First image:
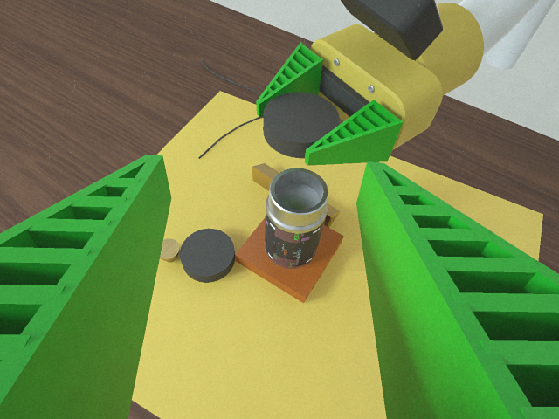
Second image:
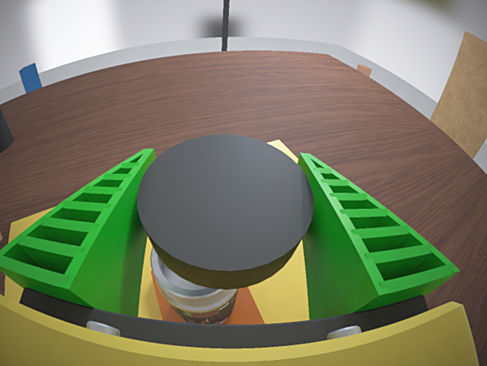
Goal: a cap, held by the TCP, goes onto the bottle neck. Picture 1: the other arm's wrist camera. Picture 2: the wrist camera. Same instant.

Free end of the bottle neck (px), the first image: (299, 189)
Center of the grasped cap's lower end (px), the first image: (299, 131)
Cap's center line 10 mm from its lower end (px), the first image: (300, 120)
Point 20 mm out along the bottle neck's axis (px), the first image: (301, 172)
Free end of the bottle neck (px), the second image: (194, 254)
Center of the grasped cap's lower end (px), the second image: (224, 214)
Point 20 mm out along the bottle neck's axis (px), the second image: (190, 234)
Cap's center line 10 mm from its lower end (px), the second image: (225, 195)
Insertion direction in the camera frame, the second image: [-0.06, 0.69, 0.72]
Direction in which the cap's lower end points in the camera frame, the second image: [-0.06, 0.69, 0.72]
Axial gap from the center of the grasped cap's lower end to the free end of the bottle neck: 44.4 mm
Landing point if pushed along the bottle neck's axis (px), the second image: (223, 268)
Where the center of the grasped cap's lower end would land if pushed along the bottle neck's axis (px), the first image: (294, 173)
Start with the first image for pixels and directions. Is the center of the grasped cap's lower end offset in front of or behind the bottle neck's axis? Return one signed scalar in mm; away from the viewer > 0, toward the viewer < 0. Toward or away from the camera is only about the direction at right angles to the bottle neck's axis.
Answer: 15.3
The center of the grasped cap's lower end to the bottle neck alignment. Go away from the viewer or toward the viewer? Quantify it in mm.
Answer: 15.3 mm toward
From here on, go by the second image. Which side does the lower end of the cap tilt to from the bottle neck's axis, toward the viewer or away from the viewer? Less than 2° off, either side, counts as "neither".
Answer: neither
